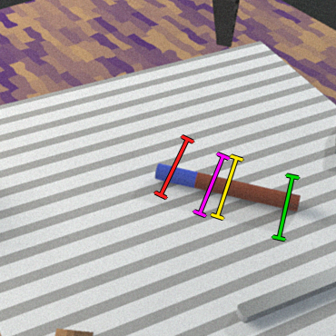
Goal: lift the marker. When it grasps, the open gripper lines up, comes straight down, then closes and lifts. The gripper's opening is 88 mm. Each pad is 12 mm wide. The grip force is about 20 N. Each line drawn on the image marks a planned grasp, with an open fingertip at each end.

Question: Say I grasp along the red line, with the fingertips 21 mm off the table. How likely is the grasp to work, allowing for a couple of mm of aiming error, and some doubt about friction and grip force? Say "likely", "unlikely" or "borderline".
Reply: unlikely
